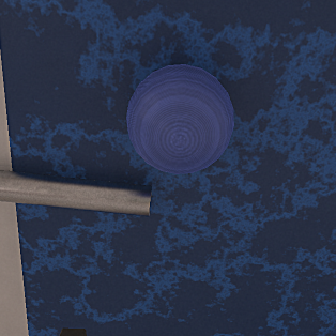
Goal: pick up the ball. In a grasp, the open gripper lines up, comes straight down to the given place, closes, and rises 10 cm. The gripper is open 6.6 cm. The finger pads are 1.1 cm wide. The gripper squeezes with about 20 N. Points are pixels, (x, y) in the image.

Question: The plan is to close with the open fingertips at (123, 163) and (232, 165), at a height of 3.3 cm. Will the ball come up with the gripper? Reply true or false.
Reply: false
